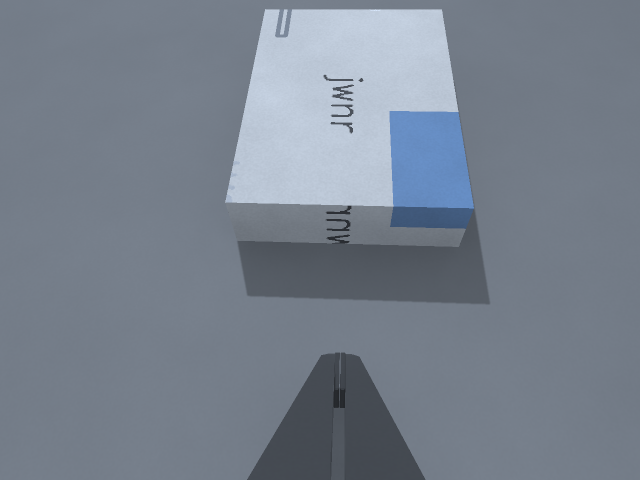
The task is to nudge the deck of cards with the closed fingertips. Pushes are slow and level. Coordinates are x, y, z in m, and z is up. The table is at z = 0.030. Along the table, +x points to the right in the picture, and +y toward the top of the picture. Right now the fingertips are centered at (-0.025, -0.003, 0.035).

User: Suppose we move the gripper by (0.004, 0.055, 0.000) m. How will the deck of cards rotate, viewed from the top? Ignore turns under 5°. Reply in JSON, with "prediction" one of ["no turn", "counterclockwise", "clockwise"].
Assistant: {"prediction": "no turn"}
